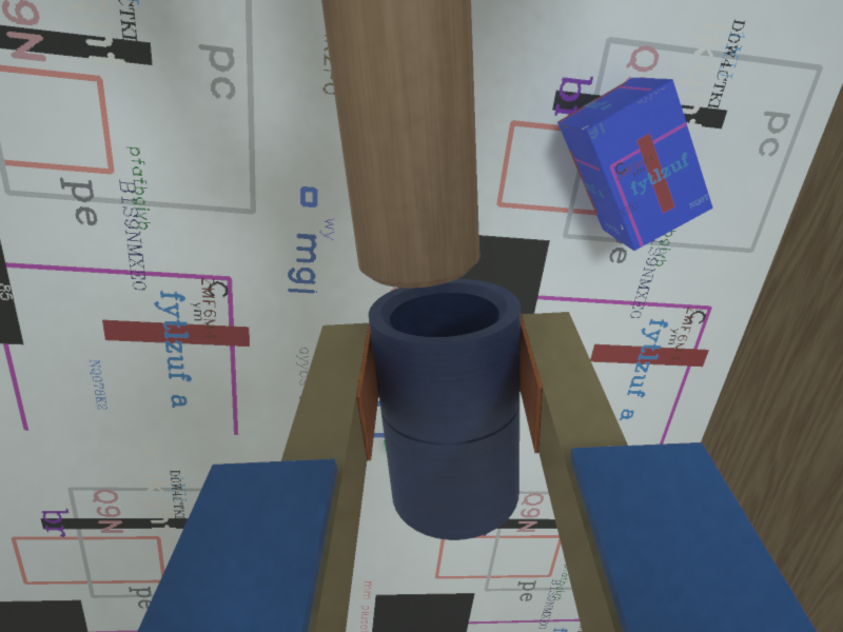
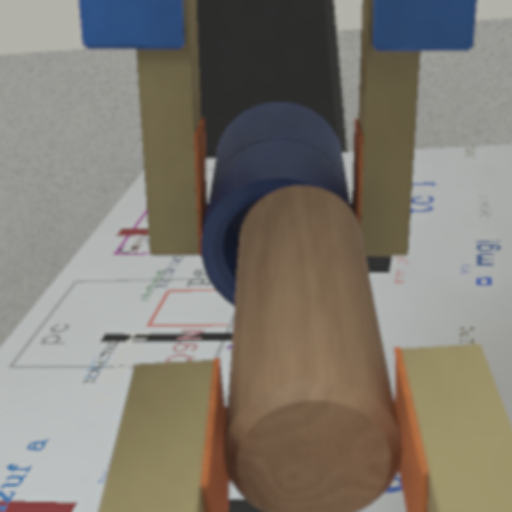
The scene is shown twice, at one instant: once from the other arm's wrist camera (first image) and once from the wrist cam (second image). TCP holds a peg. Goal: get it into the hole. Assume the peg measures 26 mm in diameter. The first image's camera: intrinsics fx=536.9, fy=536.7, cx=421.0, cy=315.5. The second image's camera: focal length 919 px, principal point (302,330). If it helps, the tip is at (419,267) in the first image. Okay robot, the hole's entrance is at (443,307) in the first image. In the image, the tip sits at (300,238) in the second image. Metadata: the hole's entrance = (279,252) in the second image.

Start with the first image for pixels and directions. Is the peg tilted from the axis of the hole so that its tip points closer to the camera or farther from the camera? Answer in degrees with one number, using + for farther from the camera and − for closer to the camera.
0
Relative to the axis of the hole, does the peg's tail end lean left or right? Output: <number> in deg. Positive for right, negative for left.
0
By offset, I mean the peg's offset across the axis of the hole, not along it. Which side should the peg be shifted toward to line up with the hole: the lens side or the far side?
the far side
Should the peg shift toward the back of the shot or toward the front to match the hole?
Toward the back
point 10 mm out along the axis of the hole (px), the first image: (441,269)
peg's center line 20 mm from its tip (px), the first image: (411,174)
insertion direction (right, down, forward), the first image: [0.07, 0.90, 0.43]
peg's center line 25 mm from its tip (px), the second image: (303,292)
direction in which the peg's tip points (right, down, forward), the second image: [-0.03, -0.50, 0.86]
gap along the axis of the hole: 1.45 cm
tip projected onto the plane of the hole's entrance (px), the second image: (299,212)
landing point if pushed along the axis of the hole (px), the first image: (424,327)
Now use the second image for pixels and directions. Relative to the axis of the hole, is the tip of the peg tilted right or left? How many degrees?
0 deg
